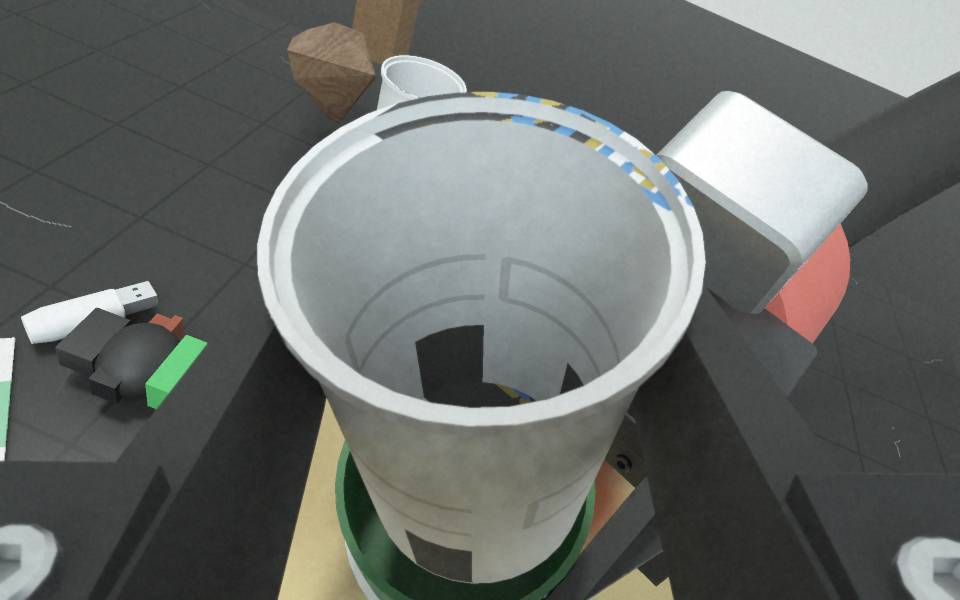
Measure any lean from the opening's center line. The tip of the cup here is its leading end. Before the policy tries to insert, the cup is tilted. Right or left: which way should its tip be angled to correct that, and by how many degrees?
Left, 4.4 degrees
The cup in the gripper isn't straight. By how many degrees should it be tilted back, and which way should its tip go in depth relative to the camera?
4.0°, tip away from the camera
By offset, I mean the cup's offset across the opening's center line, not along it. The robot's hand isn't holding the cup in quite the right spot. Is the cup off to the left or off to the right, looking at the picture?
It's off to the right.
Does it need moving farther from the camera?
No.
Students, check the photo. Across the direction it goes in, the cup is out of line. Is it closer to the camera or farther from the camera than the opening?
Farther
